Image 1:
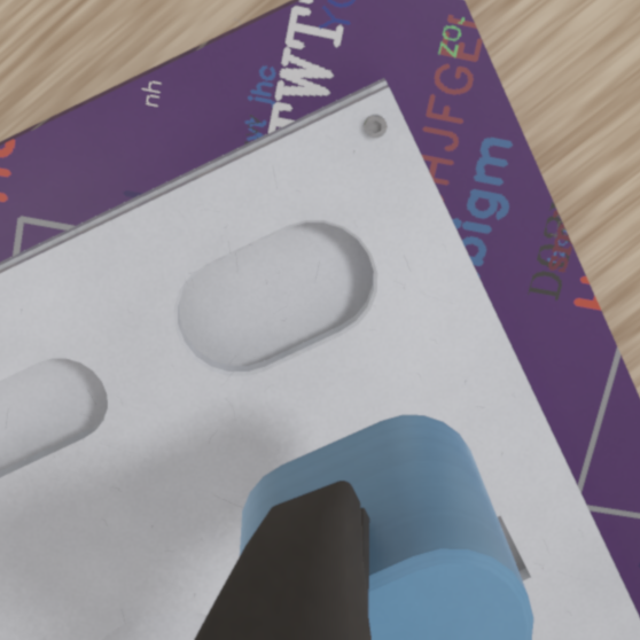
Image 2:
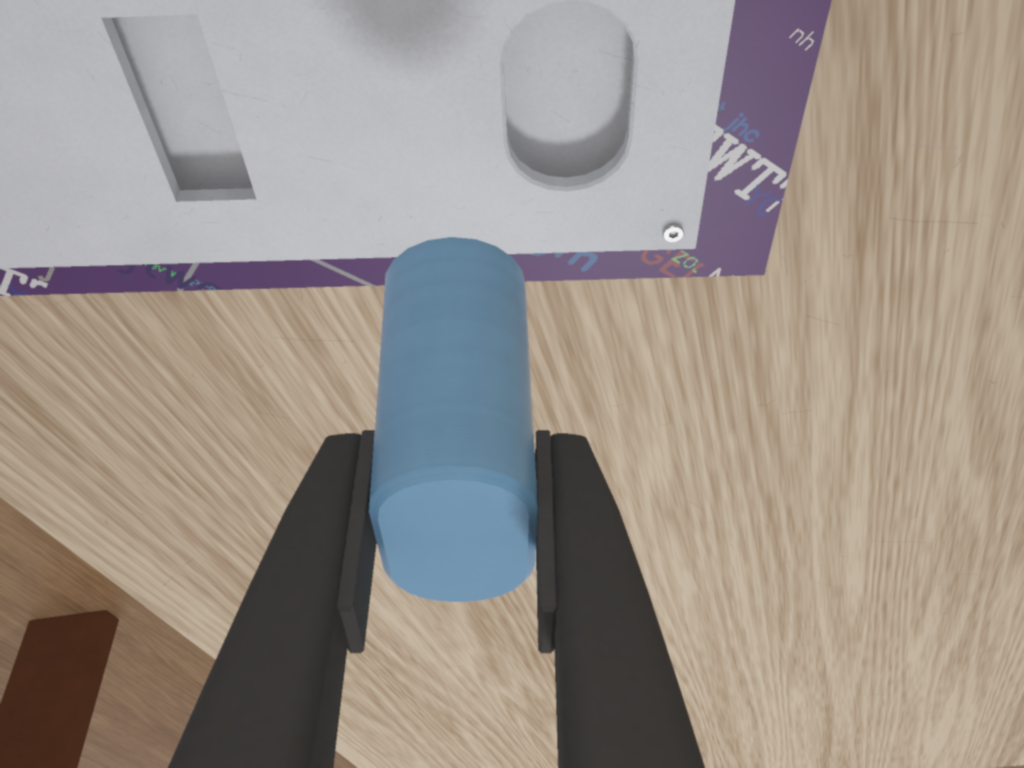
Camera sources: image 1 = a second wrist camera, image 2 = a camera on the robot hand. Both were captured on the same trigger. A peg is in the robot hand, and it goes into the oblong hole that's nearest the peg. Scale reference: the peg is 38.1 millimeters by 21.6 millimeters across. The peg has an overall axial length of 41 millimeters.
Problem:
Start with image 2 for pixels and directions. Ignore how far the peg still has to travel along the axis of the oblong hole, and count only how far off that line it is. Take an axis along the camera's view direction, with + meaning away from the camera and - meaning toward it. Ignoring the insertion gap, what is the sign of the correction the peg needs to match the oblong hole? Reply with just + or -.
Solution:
-
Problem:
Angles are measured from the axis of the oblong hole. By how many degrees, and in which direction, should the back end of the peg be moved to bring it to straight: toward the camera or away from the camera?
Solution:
2°, toward the camera
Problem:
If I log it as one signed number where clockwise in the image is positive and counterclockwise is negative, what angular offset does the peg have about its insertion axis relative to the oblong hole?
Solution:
2°
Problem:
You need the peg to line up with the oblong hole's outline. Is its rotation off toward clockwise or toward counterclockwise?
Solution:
It's off toward clockwise.
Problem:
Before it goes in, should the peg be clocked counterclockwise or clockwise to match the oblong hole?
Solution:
counterclockwise
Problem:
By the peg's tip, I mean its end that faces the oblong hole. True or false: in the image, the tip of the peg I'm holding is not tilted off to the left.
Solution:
False
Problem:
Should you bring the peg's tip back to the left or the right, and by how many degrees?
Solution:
The right, 2°
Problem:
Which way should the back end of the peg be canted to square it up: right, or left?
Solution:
It should be canted left.
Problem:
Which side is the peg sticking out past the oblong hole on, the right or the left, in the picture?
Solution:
left
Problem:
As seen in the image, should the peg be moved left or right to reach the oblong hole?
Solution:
Right
